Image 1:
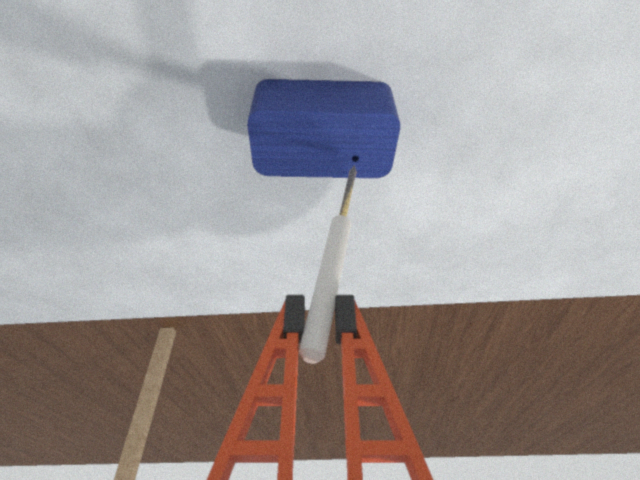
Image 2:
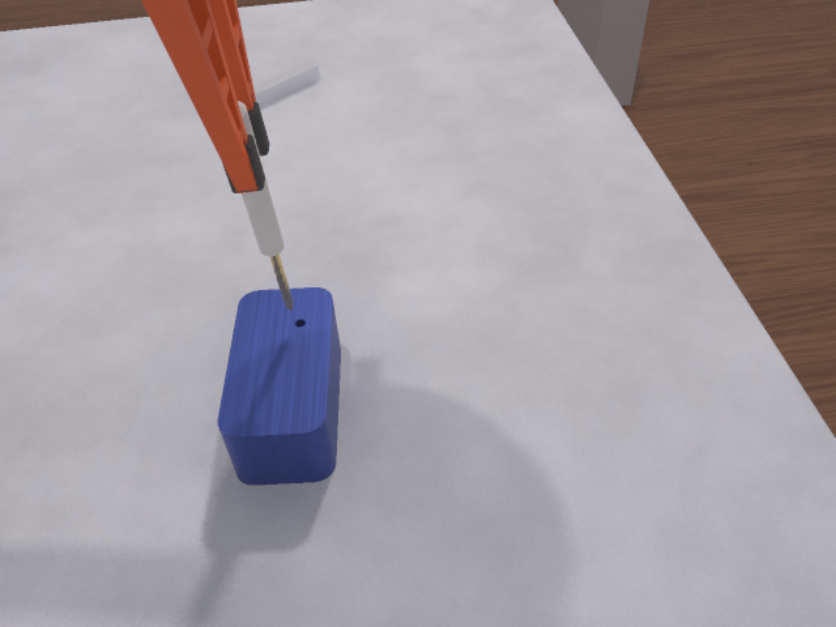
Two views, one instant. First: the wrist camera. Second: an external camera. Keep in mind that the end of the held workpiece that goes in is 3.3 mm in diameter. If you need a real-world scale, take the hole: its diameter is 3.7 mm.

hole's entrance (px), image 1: (355, 159)
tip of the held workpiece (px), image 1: (354, 165)
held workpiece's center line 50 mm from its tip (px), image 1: (336, 244)
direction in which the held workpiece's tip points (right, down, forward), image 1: [0.20, -0.73, 0.65]
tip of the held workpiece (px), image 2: (291, 310)
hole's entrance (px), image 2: (300, 322)
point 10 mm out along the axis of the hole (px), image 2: (296, 303)
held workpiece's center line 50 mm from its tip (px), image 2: (264, 222)
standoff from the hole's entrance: 7.7 mm
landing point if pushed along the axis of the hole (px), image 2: (294, 325)
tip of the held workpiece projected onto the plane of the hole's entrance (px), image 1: (353, 155)
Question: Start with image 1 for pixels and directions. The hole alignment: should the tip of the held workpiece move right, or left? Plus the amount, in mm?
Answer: right, 0.8 mm
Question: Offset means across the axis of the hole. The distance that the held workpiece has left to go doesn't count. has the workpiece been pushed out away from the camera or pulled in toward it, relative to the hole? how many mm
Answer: pulled in toward the camera, 2.2 mm
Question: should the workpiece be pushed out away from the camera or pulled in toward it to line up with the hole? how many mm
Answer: pushed out away from the camera, 2.2 mm
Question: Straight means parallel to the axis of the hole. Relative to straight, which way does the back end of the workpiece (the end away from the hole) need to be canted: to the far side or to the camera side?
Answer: Far side
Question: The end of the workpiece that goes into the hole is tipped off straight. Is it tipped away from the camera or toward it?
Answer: away
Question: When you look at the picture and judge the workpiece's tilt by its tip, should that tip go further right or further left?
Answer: The tip should go further left.
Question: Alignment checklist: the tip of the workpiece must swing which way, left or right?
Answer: left
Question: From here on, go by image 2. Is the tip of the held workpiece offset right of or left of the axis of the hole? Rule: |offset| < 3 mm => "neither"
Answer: neither
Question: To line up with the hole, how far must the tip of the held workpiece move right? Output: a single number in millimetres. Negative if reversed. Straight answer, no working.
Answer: 2.3
